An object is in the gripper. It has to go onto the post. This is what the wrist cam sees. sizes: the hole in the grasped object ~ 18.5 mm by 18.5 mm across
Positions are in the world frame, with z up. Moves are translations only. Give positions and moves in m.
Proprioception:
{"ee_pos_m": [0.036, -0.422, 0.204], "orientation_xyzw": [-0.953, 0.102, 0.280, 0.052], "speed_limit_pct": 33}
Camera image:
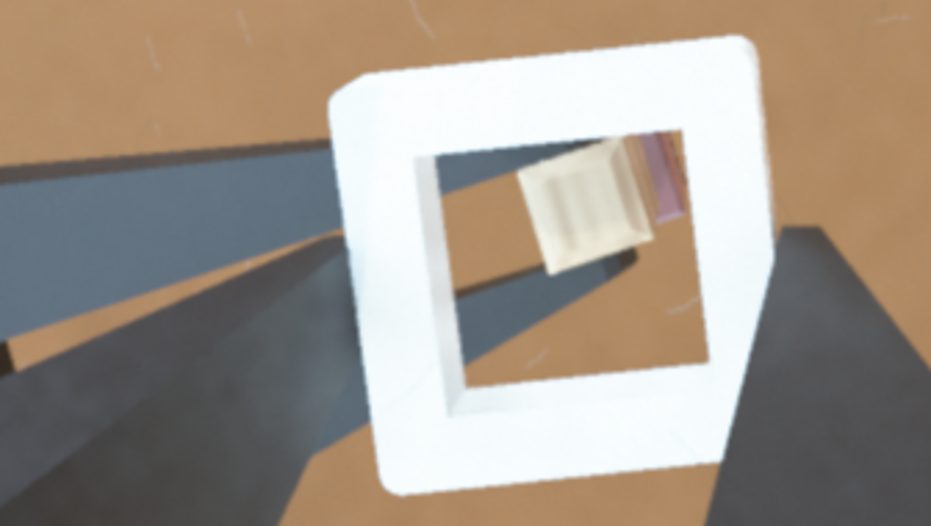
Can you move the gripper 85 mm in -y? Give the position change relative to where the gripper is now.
[0.000, -0.085, 0.000]

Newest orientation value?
[-0.953, 0.102, 0.280, 0.052]
